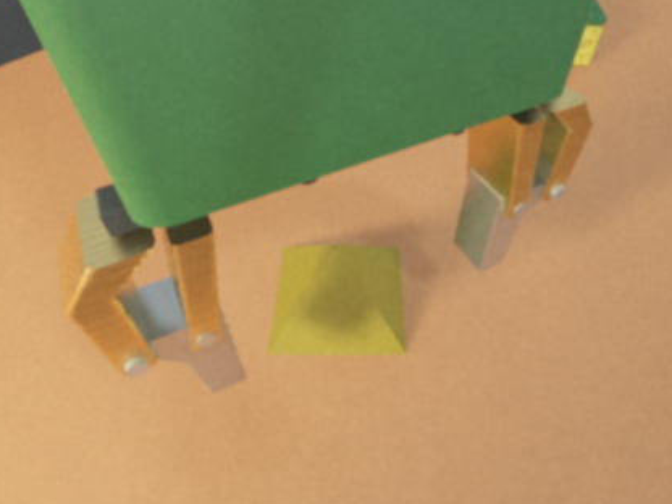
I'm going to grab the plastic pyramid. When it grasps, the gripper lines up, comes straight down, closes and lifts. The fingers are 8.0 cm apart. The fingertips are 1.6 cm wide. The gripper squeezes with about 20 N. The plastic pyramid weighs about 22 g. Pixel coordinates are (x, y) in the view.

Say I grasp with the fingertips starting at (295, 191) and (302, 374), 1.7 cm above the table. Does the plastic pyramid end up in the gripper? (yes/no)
no
